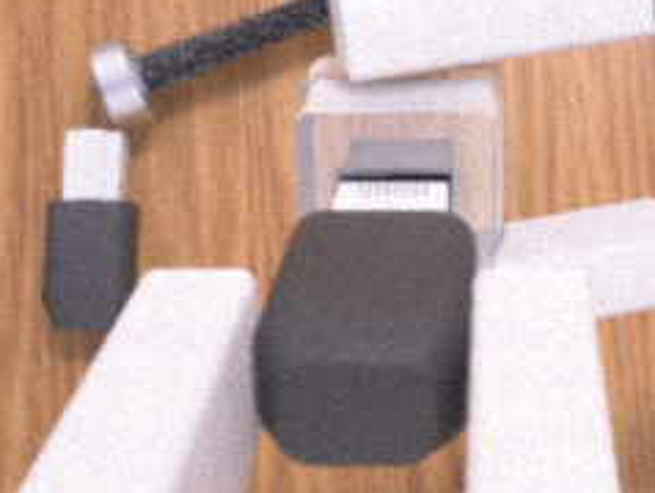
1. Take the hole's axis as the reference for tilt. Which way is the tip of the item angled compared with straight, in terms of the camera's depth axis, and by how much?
Toward the camera, 4°
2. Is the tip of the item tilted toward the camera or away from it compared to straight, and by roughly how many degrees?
Toward the camera, 4°
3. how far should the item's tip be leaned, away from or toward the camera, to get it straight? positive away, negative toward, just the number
+4°
